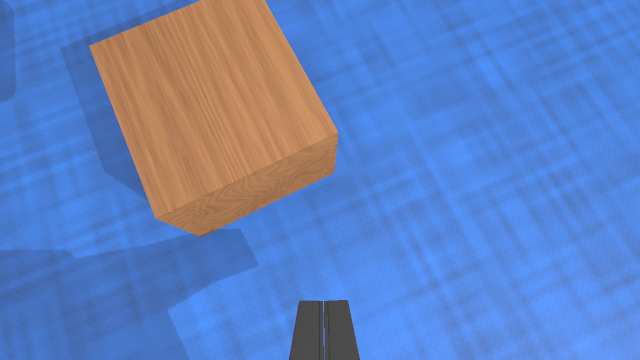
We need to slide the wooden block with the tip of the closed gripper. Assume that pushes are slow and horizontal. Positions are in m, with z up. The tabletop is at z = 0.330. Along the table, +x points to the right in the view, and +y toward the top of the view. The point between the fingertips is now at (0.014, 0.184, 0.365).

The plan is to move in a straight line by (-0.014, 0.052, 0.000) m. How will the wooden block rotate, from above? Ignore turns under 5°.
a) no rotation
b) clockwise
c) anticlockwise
c
